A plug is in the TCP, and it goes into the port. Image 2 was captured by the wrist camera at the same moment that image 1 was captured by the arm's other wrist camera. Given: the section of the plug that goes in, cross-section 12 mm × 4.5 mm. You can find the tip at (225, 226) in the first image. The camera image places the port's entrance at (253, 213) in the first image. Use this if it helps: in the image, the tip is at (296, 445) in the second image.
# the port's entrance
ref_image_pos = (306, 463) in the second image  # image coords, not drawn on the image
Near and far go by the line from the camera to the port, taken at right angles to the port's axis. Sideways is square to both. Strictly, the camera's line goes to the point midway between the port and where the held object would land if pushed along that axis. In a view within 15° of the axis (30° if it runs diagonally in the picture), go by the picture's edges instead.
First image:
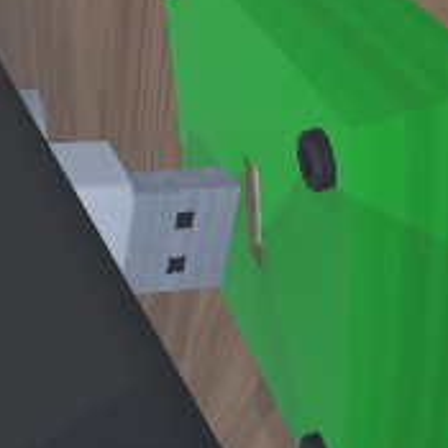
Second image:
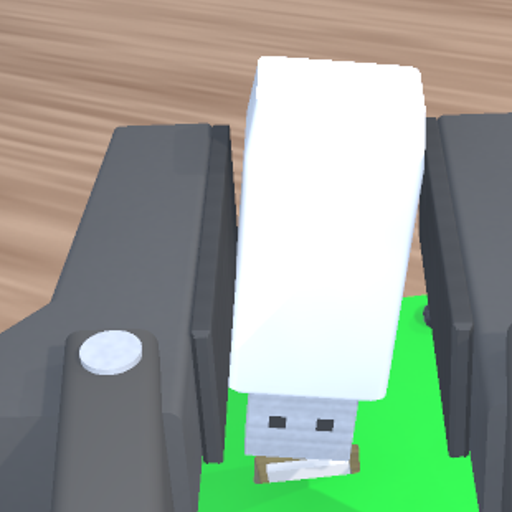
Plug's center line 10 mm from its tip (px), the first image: (132, 234)
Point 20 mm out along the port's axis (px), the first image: (62, 260)
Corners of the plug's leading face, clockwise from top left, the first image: (227, 164), (243, 186), (222, 287), (208, 263)
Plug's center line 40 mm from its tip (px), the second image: (331, 155)
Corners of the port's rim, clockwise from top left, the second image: (254, 455), (358, 443), (360, 472), (253, 484)
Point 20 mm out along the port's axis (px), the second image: (279, 328)
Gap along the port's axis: 3 mm
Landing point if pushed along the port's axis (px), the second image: (300, 464)
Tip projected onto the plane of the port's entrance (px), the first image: (253, 218)
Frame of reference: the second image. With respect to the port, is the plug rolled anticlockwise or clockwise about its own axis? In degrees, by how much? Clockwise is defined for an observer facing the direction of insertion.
0°
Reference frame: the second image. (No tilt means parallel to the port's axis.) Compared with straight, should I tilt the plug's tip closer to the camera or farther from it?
Closer to the camera.
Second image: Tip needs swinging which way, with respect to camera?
Toward the camera.
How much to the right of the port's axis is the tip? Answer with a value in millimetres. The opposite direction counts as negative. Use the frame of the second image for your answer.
-1
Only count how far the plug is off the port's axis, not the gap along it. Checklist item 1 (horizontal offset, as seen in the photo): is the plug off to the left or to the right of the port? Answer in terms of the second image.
Left
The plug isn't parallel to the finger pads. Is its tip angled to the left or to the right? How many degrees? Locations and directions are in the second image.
Left, 7°
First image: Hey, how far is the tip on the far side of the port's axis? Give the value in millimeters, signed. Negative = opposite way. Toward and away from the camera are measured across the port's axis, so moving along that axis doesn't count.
0
